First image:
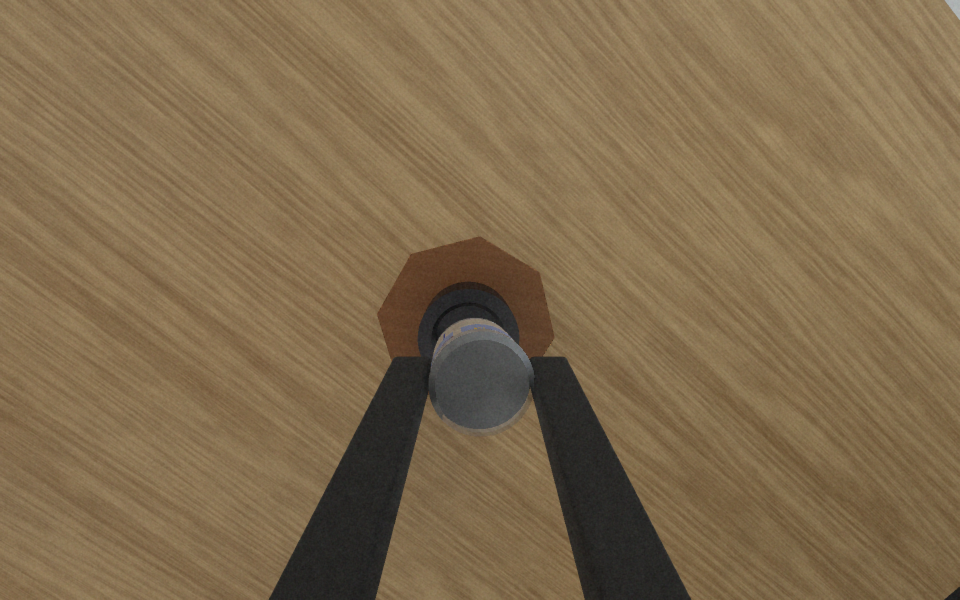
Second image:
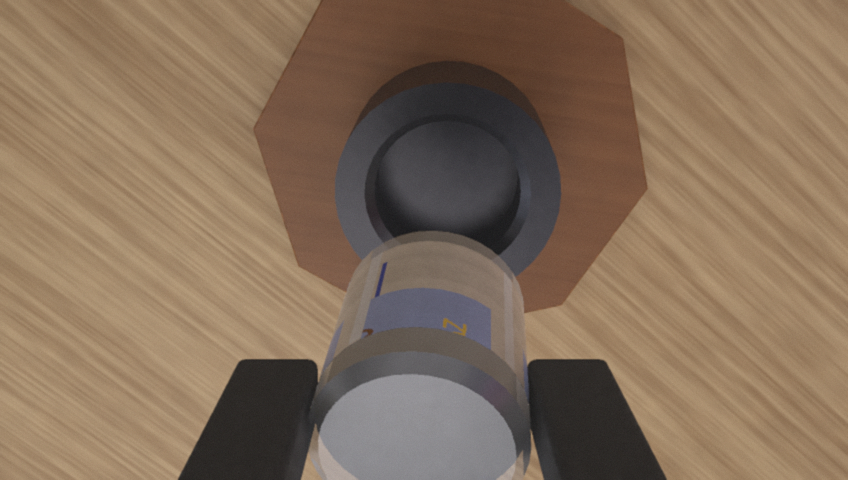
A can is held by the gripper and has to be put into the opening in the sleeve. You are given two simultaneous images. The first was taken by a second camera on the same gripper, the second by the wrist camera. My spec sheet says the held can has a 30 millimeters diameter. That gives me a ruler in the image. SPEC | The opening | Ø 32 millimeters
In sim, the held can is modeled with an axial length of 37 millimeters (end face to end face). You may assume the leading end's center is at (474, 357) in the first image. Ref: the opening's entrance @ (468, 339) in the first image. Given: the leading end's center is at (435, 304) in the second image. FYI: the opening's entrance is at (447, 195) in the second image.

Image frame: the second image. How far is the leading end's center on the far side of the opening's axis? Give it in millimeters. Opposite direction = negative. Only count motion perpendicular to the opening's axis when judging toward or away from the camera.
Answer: 5.2

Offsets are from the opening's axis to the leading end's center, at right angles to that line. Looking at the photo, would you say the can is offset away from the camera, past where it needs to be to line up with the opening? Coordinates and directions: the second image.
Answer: Yes

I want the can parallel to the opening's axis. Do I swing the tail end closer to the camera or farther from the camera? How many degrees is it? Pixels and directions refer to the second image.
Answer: closer, 6 deg

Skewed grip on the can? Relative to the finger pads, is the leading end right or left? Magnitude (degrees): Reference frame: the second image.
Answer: right, 5 deg

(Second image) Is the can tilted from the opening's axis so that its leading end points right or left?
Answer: right

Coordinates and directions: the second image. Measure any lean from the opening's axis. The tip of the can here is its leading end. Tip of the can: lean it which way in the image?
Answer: Left
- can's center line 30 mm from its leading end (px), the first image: (480, 379)
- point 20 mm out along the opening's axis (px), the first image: (469, 351)
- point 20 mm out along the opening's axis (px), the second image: (446, 228)
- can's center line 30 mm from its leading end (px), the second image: (420, 418)
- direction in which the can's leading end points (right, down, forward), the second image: [0.08, -0.46, 0.89]
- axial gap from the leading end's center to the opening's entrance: 43.2 mm
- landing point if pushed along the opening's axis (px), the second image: (439, 218)
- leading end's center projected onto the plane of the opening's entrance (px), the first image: (472, 328)
